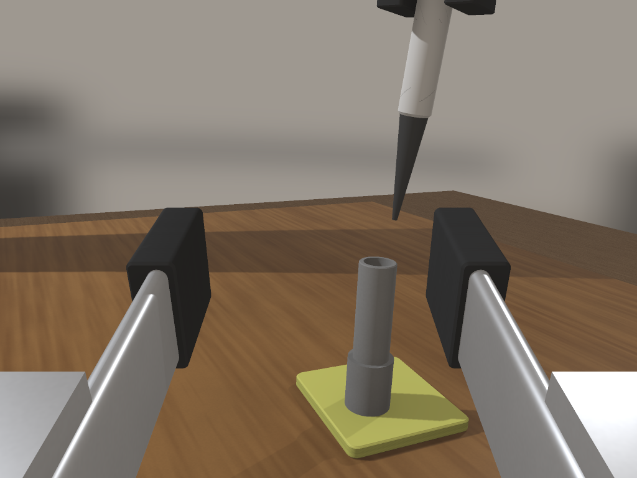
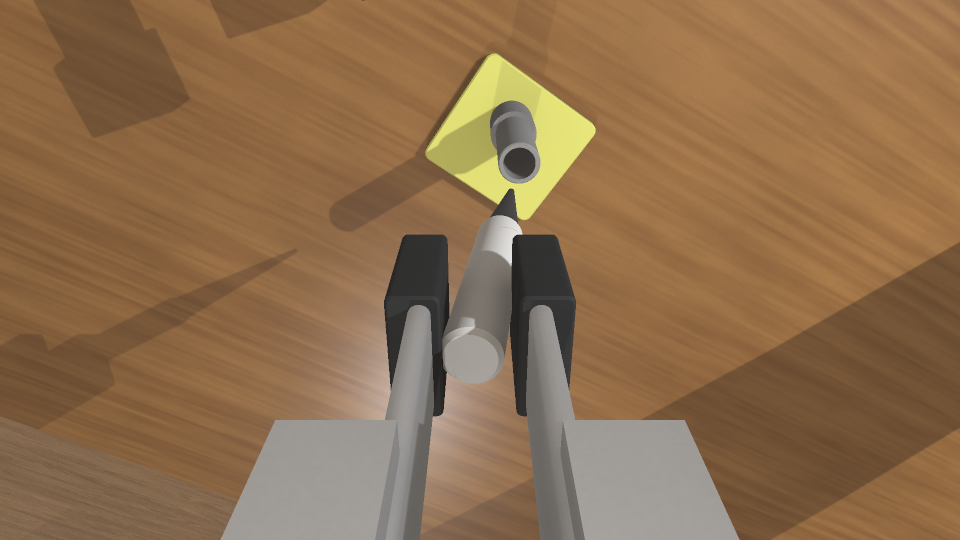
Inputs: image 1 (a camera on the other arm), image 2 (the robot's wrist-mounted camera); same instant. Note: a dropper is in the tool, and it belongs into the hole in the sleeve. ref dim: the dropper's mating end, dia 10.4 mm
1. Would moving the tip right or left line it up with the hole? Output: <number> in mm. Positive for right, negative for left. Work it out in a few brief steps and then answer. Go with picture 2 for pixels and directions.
Tip at (511, 191), hole at (519, 163)
Gap along the axis ≈ 16.8 mm
Pushed straight in, it lands at (509, 175)
Its miss has a component of 12.2 px left
Scale that way ≈ 2.82 px/mm
Offset = 12.2 / 2.82 = 4.3 mm
Final answer: +4.3
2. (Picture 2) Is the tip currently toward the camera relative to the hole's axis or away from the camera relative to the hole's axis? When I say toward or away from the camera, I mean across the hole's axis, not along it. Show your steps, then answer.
Picture 2: tip at (511, 191), hole at (519, 163)
Picture 1: tip at (394, 219), hole at (378, 261)
Let g be the gap along the axis, d the offset away from picture 2's camera, and s the offset to the right in picture 2
s ≈ -4.3 mm
In picture 2 it looks 8.3 mm out along the axis: 0.3 g + 0.95 d + 0.03 s = 8.3
In picture 1 it looks 16.8 mm out along the axis: 0.96 g + 0.28 d + 0.07 s = 16.8
Solving: g = 16.8 mm, d = 3.6 mm
Final answer: away
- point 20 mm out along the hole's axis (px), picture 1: (381, 212)
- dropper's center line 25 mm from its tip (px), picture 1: (406, 156)
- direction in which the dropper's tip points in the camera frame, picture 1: [-0.13, 0.93, 0.34]
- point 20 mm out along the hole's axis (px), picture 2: (522, 181)
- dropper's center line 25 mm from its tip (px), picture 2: (504, 216)
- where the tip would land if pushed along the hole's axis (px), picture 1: (391, 261)
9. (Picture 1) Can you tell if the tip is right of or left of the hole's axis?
right
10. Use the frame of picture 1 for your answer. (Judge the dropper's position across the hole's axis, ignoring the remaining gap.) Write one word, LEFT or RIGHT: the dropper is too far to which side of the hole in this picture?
RIGHT
